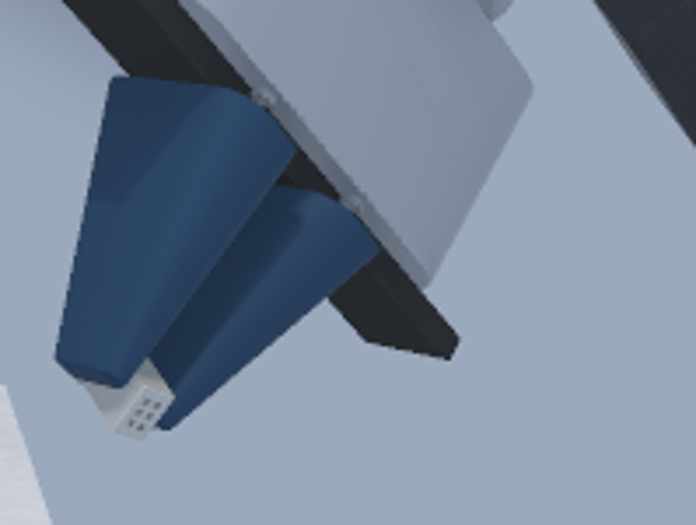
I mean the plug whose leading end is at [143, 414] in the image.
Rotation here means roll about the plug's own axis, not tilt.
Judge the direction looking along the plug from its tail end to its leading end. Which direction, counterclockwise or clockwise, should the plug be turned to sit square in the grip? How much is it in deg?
18° counterclockwise
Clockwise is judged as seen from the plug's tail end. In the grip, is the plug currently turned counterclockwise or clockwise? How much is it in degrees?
18° clockwise
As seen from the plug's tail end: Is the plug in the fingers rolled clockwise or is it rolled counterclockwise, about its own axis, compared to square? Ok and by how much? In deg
18° clockwise
